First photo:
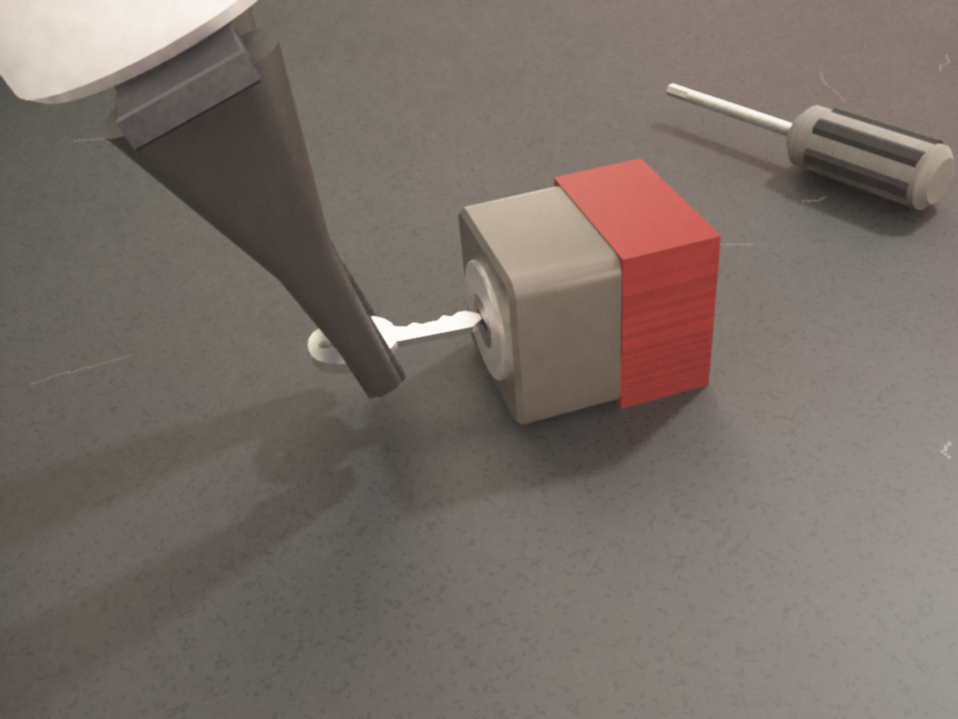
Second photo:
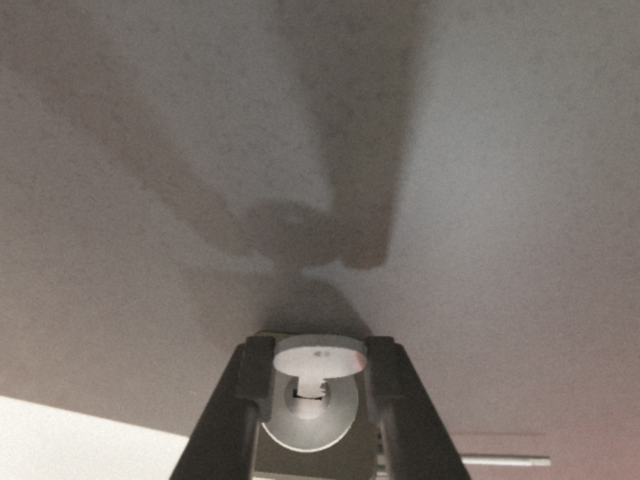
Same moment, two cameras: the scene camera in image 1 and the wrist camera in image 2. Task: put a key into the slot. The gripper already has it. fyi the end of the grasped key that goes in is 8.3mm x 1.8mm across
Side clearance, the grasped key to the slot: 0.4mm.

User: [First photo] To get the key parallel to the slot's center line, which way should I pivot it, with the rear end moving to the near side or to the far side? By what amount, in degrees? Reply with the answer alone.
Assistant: near side, 3°

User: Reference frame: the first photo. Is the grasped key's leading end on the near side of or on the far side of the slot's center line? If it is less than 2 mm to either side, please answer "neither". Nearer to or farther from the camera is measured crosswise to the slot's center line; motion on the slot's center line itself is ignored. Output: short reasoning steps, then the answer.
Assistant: The first photo: tip at (480, 319), slot at (482, 321)
The second photo: tip at (310, 394), slot at (307, 394)
Let g be the gap along the axis, d the offset away from the first photo's camera, and s the offset downward in the first photo
s ≈ -0.6 mm
In the first photo it looks 0.4 mm out along the axis: 0.98 g + 0.2 d = 0.4
In the second photo it looks 1.0 mm across the axis (right is positive): 0.87 d - 0.49 s = 1.0
Solving: g = 0.2 mm, d = 0.8 mm
Final answer: neither

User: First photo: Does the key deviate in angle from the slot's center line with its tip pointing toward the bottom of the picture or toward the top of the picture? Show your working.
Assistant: Tip at (480, 319)
30 mm back along its center line: (364, 341)
If it were straight, that would be at (366, 347)
The difference has a component of 6.1 px toward the top of the picture
At about 4.01 px/mm, that's 6.1 / 4.01 = 1.5 mm
Its rear end leans asin(1.5 / 30) = 3° that way, so its tip points toward the bottom of the picture
Final answer: down

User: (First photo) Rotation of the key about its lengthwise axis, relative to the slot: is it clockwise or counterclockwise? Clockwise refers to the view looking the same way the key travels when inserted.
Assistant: counterclockwise

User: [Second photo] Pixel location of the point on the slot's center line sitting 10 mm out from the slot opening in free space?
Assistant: (307, 384)

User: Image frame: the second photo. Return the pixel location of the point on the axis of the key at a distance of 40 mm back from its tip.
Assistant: (322, 347)

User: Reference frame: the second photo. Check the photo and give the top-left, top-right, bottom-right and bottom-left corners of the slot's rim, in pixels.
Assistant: (293, 388), (322, 391), (322, 400), (292, 397)

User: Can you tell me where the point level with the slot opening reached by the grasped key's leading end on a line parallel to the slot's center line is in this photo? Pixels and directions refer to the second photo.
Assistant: (310, 395)

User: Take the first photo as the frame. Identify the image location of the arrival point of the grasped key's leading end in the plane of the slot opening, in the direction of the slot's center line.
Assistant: (481, 319)

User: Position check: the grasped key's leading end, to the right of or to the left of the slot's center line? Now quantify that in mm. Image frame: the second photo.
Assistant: right, 1.0 mm

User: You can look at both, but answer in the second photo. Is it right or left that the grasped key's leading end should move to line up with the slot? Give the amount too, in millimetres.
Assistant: left, 1.0 mm

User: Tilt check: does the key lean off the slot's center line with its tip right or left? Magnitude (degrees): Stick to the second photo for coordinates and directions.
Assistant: left, 4°
